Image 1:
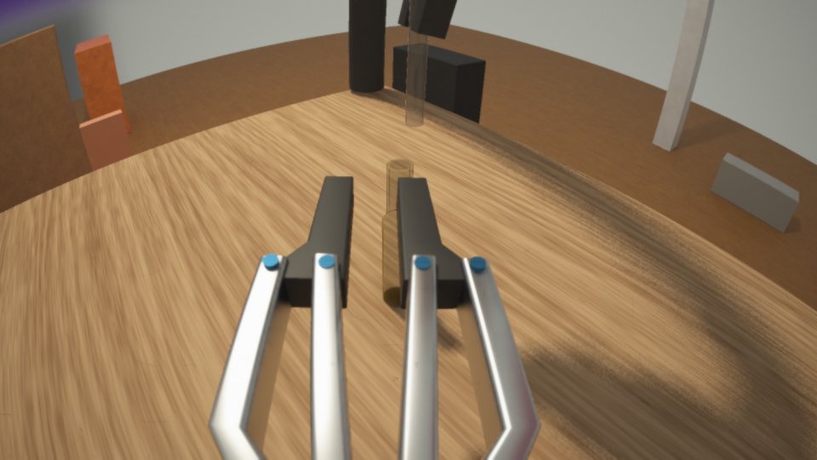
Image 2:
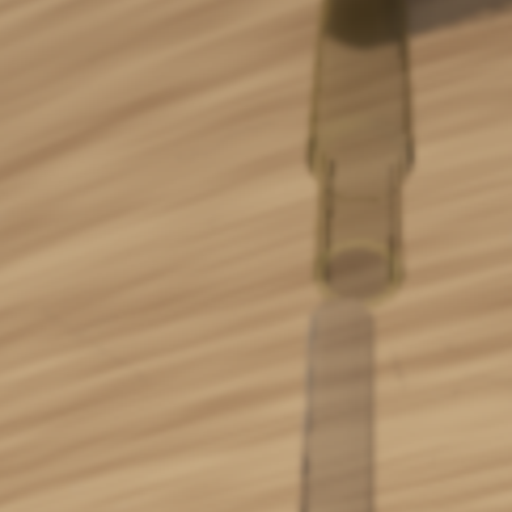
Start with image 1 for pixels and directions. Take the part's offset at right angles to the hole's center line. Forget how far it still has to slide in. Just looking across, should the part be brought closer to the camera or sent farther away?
closer

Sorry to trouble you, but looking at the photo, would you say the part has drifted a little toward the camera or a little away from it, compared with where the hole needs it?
away

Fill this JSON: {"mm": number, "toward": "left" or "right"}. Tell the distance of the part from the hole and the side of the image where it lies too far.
{"mm": 6, "toward": "right"}

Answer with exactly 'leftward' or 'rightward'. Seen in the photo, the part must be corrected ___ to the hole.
leftward

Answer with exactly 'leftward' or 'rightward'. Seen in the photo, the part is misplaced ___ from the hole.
rightward
